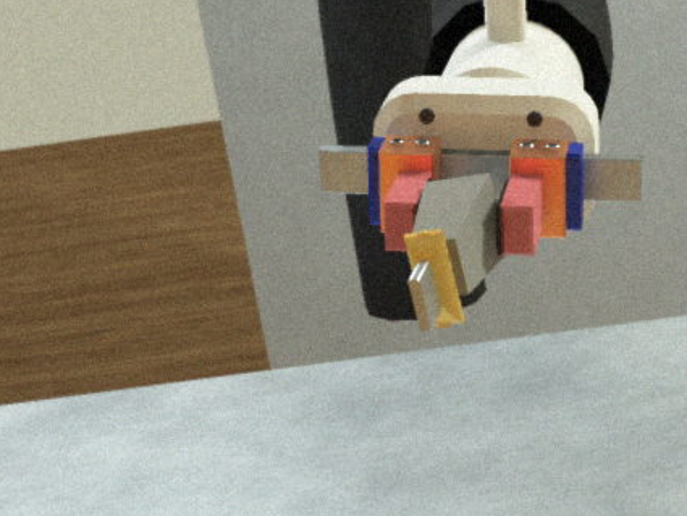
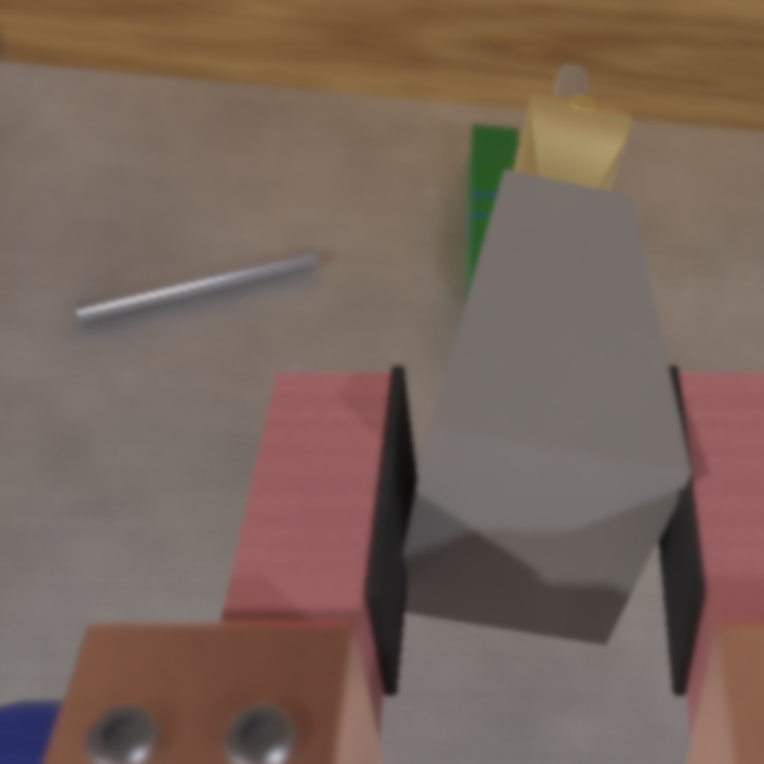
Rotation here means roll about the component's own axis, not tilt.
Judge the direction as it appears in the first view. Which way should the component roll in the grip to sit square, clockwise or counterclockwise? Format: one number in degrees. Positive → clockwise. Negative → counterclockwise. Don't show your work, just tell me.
+12
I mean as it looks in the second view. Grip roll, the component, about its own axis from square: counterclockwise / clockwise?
Clockwise
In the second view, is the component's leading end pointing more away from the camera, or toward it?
Away
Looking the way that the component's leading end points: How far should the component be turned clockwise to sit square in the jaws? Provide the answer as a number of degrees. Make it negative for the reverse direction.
-12
